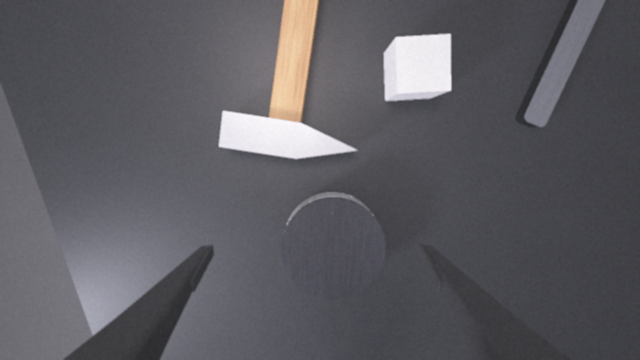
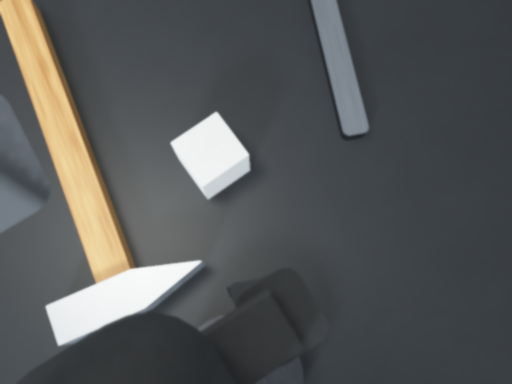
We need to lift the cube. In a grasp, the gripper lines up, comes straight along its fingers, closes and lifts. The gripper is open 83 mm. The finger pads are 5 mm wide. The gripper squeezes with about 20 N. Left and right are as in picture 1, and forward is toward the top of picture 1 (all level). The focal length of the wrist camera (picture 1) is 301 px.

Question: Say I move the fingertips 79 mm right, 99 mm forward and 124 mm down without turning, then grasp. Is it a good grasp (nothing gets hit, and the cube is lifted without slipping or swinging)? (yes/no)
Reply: yes
